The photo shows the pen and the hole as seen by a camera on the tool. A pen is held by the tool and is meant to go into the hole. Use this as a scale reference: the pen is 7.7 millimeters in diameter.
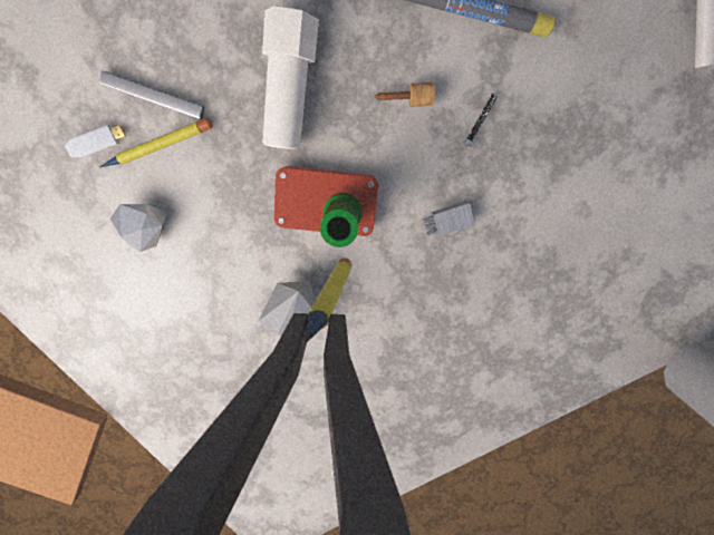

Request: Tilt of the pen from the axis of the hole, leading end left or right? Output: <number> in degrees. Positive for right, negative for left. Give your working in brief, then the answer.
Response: Leading end at (345, 264)
50 mm back along its center line: (328, 298)
If it were straight, that would be at (340, 304)
The difference has a component of 13.1 px left
At about 2.54 px/mm, that's 13.1 / 2.54 = 5.2 mm
Its rear end leans asin(5.2 / 50) = 6° that way, so its leading end points right
=> 6
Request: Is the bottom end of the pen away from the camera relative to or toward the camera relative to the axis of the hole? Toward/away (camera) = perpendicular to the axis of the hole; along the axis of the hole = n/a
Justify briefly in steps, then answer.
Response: Leading end at (345, 264), hole at (339, 228)
Gap along the axis ≈ 29.9 mm
Pushed straight in, it lands at (346, 248)
Its miss has a component of 18.0 px away from the camera
Scale that way ≈ 1.66 px/mm
Offset = 18.0 / 1.66 = 10.8 mm
=> Away
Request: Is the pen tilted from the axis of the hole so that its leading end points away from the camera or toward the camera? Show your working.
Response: If it were straight, the pen would be seen about 19° from end-on
It's seen about 17° from end-on
Its rear end leans 19 - 17 = 2° toward the camera, so its leading end points away from the camera
=> Away
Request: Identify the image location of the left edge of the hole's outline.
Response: (327, 226)
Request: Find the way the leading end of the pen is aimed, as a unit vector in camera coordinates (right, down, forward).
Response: [0.10, -0.27, 0.96]
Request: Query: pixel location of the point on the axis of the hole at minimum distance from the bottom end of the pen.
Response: (336, 242)
